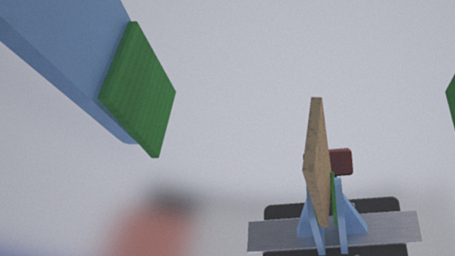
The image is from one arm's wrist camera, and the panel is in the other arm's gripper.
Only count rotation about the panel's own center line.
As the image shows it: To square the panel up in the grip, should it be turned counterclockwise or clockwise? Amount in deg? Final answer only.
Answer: counterclockwise, 8°
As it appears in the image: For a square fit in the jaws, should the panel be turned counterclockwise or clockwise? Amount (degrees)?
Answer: counterclockwise, 8°
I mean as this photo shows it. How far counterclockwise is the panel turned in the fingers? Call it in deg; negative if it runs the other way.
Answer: -8
